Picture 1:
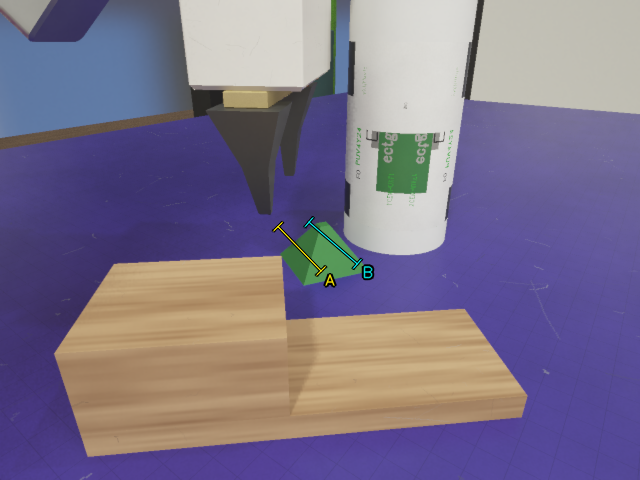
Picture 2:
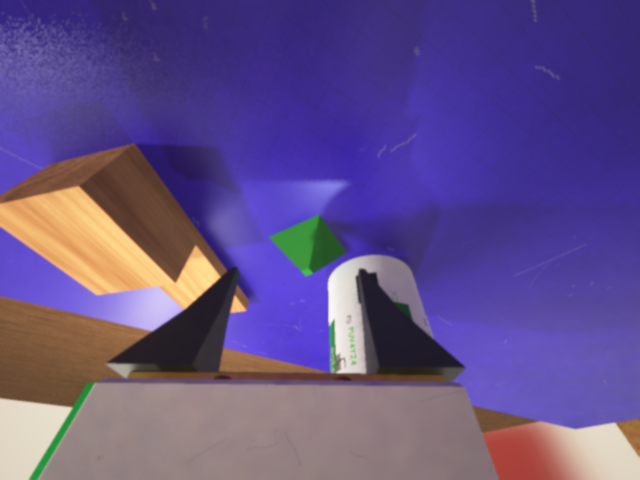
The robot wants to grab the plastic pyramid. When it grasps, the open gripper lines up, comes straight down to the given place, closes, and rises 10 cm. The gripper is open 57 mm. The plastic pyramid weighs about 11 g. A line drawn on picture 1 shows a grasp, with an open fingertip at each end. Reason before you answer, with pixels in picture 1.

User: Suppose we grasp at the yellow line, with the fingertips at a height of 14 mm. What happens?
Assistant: Open fingertips: [278, 226] and [321, 270]
Way in: clear.
Between the pads: nothing. They close 3 mm to the side of it.
Answer: The fingers miss it, and close on air.
